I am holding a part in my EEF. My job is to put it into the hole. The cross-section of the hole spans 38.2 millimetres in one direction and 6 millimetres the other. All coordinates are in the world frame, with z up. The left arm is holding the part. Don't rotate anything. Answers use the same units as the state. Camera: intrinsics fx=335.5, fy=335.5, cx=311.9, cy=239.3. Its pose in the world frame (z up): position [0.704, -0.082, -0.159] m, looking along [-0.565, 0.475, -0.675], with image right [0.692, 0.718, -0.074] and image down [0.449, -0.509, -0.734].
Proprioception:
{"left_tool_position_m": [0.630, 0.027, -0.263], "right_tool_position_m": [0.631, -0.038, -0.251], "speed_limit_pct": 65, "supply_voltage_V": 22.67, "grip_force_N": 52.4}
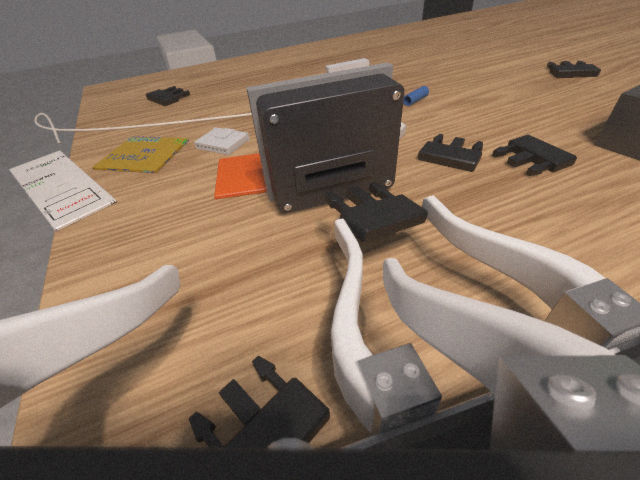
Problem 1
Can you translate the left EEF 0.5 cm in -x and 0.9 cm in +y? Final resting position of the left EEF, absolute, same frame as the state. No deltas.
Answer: [0.625, 0.036, -0.263]
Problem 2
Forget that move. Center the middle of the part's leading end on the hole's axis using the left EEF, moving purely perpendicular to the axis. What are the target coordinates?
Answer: [0.630, 0.028, -0.266]
